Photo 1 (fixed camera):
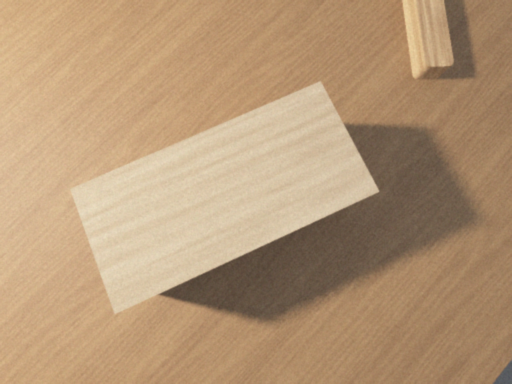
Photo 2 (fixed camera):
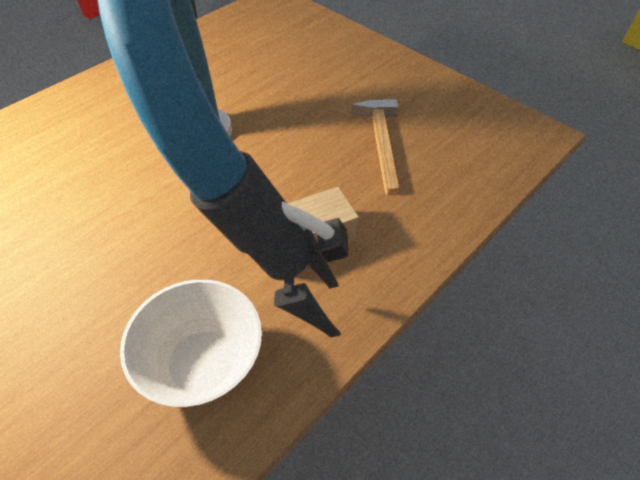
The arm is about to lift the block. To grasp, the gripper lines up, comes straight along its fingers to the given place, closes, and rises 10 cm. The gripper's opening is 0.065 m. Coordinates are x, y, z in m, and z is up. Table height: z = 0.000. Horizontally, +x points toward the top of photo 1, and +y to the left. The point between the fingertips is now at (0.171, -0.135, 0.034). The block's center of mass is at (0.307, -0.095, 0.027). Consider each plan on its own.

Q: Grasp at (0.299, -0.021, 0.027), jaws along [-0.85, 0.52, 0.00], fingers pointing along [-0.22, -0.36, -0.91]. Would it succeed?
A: No.

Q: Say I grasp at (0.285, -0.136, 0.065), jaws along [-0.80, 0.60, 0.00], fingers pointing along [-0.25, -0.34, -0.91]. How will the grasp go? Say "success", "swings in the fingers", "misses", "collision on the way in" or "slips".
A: misses

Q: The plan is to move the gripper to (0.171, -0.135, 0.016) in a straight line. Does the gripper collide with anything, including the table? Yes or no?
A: No

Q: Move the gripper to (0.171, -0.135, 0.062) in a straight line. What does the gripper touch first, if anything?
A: Nothing

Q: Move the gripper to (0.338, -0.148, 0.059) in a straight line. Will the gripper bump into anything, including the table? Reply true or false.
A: true

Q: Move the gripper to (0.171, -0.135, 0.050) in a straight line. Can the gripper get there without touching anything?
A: Yes.
